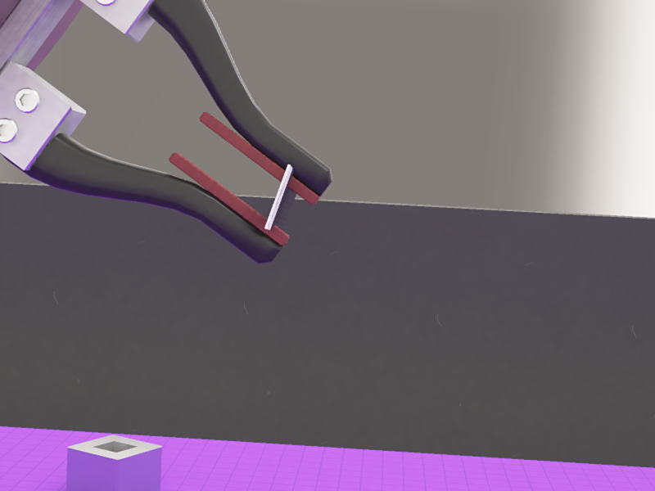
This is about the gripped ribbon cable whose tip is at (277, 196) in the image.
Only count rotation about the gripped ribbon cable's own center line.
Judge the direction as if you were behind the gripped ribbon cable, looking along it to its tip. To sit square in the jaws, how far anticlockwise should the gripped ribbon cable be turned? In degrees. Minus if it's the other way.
17
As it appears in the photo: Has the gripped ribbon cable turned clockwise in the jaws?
No
